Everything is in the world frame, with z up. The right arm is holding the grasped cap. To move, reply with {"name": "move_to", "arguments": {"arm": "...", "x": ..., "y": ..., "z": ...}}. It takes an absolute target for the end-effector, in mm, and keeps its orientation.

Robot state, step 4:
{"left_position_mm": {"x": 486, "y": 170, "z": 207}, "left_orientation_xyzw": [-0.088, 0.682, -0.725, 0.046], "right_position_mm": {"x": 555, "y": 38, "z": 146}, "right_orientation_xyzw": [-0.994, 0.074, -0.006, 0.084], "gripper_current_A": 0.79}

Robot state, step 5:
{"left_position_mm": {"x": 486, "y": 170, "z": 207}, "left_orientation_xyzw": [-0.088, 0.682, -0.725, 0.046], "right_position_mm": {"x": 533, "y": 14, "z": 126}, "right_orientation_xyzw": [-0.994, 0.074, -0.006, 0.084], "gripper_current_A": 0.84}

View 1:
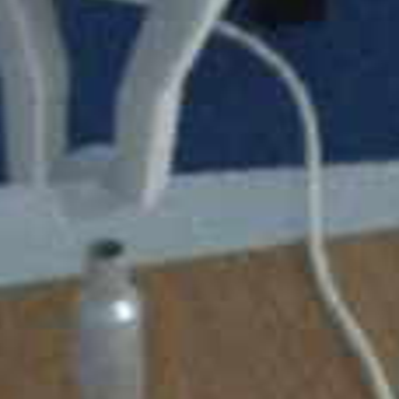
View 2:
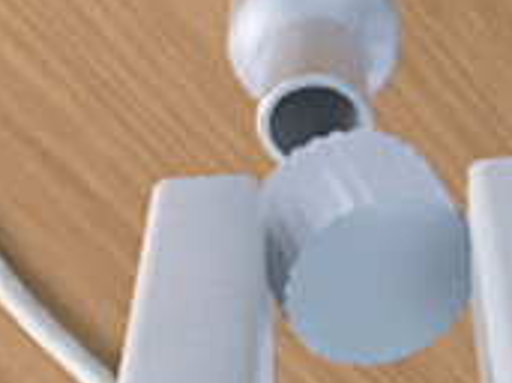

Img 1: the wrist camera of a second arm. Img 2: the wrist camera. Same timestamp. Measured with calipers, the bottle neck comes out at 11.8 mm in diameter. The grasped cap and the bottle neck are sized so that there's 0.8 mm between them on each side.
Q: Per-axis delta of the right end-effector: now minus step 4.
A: {"x": -22, "y": -24, "z": -20}

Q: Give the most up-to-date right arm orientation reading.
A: [-0.994, 0.074, -0.006, 0.084]
